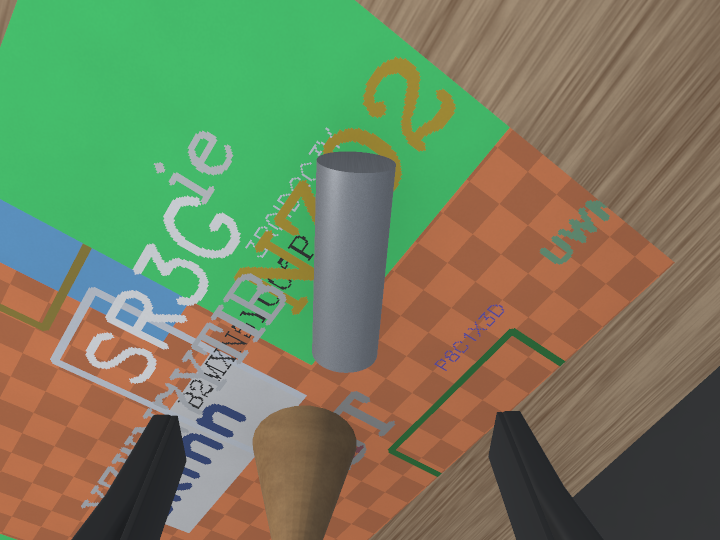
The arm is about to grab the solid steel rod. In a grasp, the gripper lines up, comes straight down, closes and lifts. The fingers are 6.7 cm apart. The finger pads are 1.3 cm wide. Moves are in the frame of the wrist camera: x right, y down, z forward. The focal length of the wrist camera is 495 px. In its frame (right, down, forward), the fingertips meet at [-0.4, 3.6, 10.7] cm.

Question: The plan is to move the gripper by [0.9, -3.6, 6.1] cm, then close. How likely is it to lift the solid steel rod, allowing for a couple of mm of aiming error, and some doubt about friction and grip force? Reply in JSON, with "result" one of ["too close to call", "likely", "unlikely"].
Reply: {"result": "too close to call"}

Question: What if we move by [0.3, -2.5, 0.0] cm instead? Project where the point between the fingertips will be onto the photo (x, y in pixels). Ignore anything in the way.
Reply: [352, 319]

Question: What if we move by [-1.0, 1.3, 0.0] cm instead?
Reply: [293, 495]

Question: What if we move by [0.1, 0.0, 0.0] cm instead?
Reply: [342, 435]

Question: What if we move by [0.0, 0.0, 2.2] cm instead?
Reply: [342, 407]
